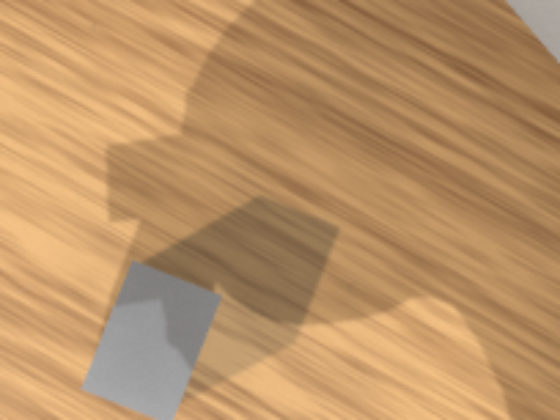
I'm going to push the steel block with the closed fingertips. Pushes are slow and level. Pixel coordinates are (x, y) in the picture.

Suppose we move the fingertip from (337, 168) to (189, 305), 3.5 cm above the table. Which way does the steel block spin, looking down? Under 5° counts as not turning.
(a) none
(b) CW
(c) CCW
a
